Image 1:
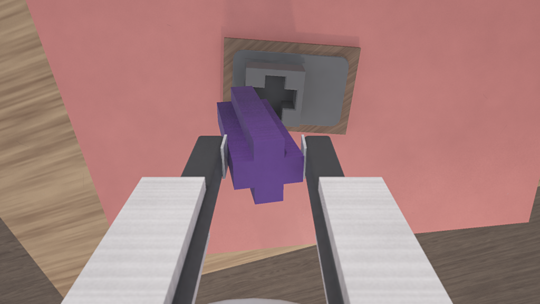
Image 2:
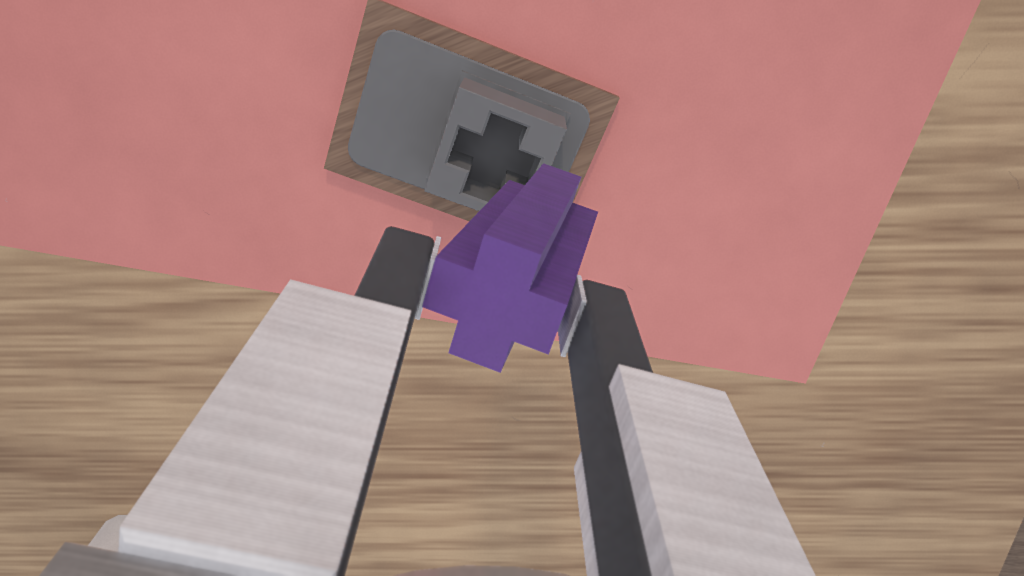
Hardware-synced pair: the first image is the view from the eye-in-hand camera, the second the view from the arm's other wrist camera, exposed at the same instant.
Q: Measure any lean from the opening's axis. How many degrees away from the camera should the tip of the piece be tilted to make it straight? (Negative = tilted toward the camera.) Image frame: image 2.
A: -4°
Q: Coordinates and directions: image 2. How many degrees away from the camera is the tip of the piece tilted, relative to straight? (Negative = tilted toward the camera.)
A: 4°
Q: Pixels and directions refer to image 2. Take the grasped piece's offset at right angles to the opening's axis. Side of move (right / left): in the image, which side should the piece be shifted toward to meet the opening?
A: Left
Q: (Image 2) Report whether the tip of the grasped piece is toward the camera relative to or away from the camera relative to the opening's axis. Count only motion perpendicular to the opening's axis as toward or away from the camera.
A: away
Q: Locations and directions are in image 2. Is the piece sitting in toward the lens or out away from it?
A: out
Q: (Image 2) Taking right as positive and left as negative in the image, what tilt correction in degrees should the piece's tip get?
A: -11°
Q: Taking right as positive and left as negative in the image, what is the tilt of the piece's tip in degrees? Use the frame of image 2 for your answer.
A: 11°
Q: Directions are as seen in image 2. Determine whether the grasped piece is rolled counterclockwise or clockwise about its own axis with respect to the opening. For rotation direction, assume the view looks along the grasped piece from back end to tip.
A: counterclockwise
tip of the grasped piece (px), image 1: (242, 110)
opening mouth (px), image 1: (273, 98)
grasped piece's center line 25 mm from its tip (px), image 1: (247, 123)
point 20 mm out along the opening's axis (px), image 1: (274, 106)
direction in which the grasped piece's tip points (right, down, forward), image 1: [-0.22, -0.44, 0.87]
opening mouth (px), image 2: (493, 161)
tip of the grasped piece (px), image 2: (547, 213)
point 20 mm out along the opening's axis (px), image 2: (491, 175)
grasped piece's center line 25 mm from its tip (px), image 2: (536, 233)
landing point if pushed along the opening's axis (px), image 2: (545, 182)
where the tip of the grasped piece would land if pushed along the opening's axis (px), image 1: (244, 95)
